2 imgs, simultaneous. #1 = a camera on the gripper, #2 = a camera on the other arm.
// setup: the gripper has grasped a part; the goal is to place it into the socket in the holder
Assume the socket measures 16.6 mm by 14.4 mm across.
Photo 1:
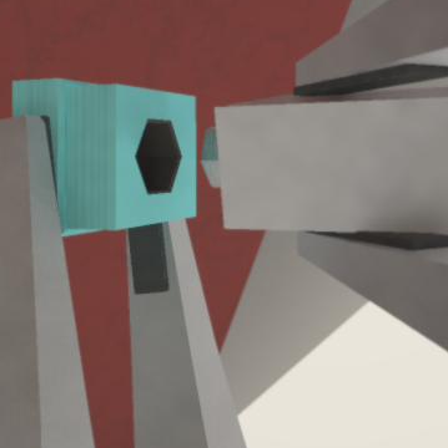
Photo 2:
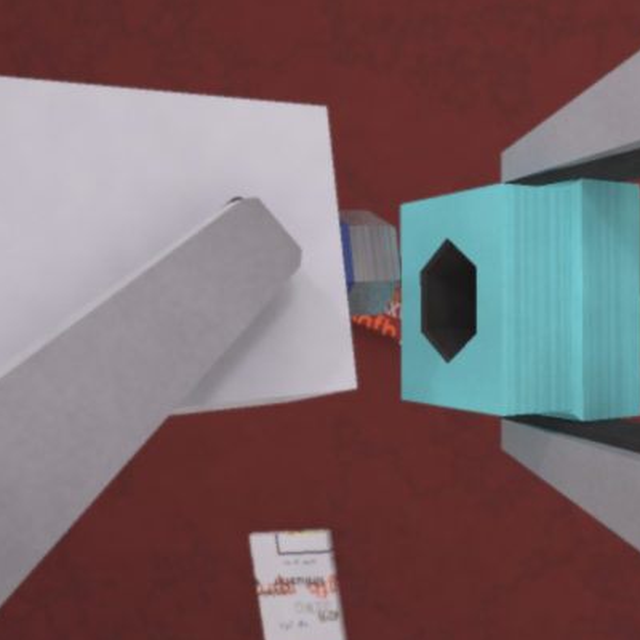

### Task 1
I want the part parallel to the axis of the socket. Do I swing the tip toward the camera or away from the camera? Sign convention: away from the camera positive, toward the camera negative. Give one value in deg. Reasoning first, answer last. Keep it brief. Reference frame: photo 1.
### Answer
If it were straight, the part would be seen about 62° from end-on
It's seen about 60° from end-on
Its back end leans 62 - 60 = 2° toward the camera, so its tip points away from the camera
Final answer: -2

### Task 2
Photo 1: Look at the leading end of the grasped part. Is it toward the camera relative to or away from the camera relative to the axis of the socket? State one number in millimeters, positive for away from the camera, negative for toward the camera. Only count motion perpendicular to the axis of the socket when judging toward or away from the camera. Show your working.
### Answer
Photo 1: tip at (217, 155), socket at (159, 156)
Photo 2: tip at (378, 262), socket at (447, 300)
Let g be the gap along the axis, d the offset away from photo 1's camera, and s the offset downward in photo 1
s ≈ -0.1 mm
In photo 1 it looks 11.8 mm out along the axis: 0.85 g + 0.53 d = 11.8
In photo 2 it looks -5.2 mm across the axis (down is positive): -1.0 d - 0.02 s = -5.2
Solving: g = 10.6 mm, d = 5.2 mm
Final answer: +5.2

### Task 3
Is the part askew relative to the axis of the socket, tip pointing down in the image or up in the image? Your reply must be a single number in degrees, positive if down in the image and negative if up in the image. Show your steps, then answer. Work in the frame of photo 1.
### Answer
Tip at (217, 155)
30 mm back along its center line: (350, 153)
If it were straight, that would be at (352, 153)
The difference has a component of 0.2 px up in the image
At about 5.06 px/mm, that's 0.2 / 5.06 = 0.0 mm
Its back end leans asin(0.0 / 30) = 0° that way
Final answer: 0

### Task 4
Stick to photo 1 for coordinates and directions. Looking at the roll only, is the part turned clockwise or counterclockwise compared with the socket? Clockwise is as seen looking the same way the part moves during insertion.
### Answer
Counterclockwise
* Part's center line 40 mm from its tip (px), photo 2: (43, 268)
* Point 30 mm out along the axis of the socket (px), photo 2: (235, 300)
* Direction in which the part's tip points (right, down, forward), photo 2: [0.81, -0.04, 0.59]
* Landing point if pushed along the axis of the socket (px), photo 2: (446, 264)
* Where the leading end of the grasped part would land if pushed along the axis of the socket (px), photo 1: (172, 155)
